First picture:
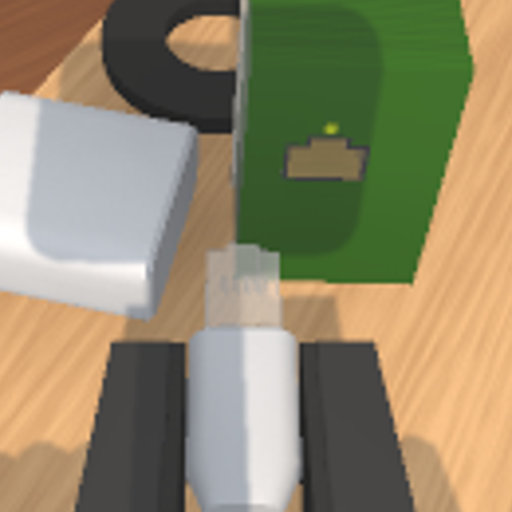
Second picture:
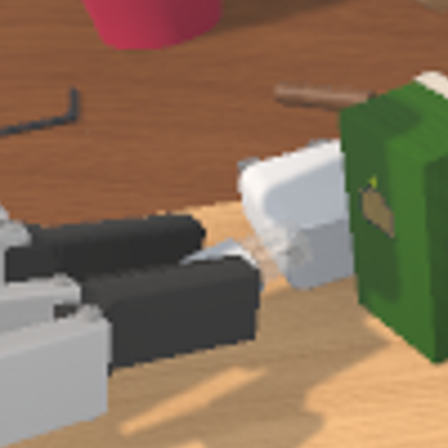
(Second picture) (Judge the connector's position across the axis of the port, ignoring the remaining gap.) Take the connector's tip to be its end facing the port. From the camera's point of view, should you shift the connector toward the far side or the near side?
The near side
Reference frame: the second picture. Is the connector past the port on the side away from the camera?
Yes
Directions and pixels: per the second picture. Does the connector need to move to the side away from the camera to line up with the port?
No
